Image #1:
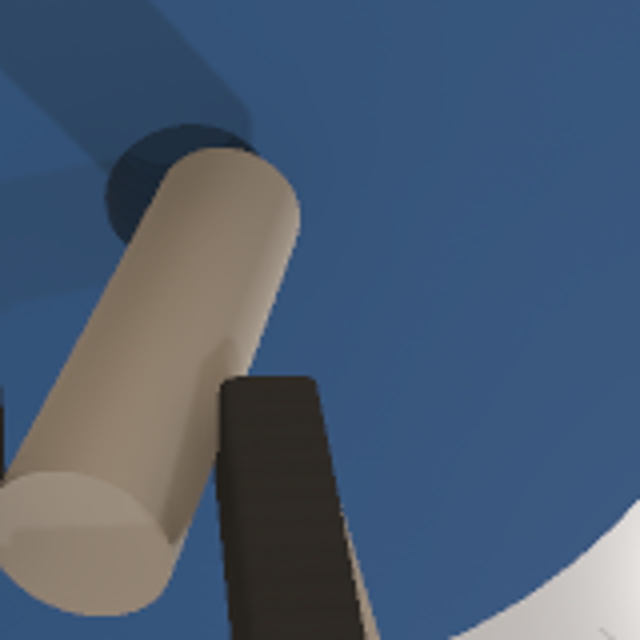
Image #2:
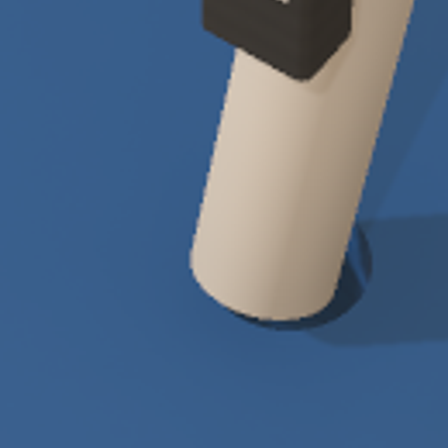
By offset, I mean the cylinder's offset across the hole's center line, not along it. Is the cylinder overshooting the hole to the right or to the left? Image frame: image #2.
left
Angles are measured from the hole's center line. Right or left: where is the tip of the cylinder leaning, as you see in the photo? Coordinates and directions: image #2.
left
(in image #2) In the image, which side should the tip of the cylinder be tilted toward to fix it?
Right
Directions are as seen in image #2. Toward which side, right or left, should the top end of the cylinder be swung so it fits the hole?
left
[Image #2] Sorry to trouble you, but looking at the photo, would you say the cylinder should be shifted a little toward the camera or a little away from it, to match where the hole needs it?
away
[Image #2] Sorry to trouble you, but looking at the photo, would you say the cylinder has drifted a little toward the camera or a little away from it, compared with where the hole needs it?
toward
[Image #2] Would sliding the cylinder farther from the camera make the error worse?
No
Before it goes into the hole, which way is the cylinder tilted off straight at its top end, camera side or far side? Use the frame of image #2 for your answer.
Far side
